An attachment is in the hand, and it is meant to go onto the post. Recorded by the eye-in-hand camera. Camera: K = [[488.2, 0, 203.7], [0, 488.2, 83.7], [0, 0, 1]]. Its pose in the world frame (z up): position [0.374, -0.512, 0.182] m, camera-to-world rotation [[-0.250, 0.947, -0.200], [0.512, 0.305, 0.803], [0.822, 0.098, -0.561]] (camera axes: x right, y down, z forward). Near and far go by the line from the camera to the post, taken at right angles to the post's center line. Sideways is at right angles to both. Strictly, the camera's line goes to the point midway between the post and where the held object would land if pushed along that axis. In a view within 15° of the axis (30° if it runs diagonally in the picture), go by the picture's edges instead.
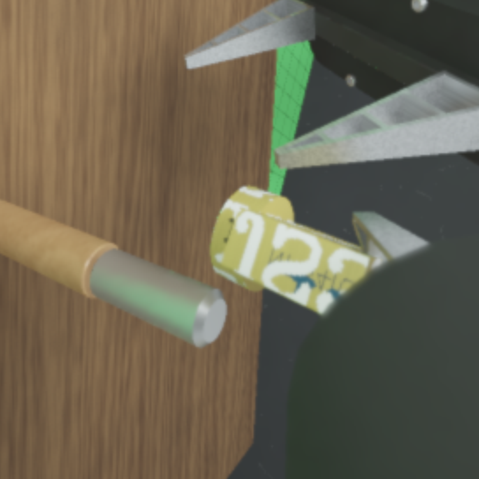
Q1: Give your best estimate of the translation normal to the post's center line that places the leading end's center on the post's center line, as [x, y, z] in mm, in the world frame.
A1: [24.6, 5.9, 0.0]
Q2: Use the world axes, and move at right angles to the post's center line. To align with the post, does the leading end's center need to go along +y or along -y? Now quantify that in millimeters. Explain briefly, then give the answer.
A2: Move toward the bottom of the picture ≈ 23.2 mm, along [0.99, -0.17, 0.00]
Move to the far side ≈ 9.9 mm, along [0.17, 0.99, 0.00]
y: 23.2 × -0.17 + 9.9 × 0.99 = 5.9 mm
Answer: 5.9 mm +y
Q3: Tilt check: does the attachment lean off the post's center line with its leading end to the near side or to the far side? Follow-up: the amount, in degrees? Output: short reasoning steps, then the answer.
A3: If it were straight, the attachment would be seen about 63° from end-on
It's seen about 61° from end-on
Its rear end leans 63 - 61 = 2° to the near side, so its leading end points to the far side
Answer: 2° to the far side
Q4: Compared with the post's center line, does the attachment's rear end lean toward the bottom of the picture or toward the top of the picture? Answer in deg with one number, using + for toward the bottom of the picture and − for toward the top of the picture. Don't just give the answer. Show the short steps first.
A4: Leading end at [238, 230]
30 mm back along its center line: [346, 275]
If it were straight, that would be at [350, 265]
The difference has a component of 11.9 px toward the bottom of the picture
At about 4.53 px/mm, that's 11.9 / 4.53 = 2.6 mm
Its rear end leans asin(2.6 / 30) = 5° that way, so its leading end points toward the top of the picture
Answer: 5
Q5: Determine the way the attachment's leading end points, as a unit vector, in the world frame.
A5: [-0.08, 0.04, -1.00]
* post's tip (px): [215, 320]
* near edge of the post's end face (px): [205, 318]
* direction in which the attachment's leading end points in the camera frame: [-0.78, -0.16, 0.61]
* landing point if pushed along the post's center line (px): [226, 226]
